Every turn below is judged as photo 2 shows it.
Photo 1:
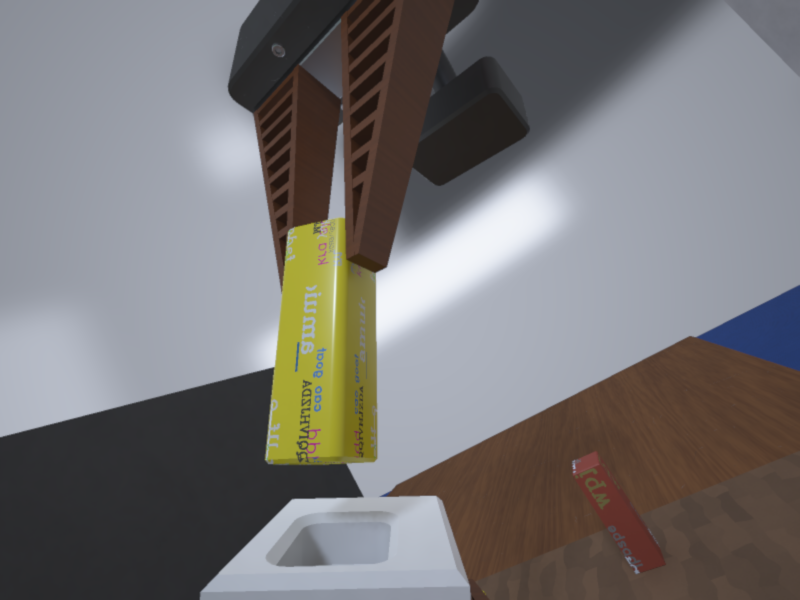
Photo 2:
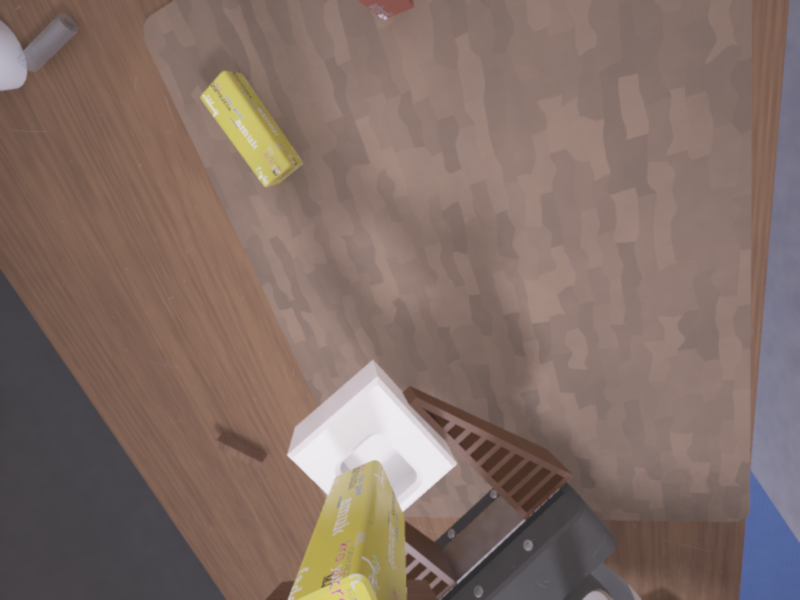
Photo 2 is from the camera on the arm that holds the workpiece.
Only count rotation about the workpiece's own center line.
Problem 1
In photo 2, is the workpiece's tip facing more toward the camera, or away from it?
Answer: Away
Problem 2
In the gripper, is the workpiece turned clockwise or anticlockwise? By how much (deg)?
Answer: Anticlockwise, 24°
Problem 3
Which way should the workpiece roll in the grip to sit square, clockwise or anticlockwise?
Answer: Clockwise
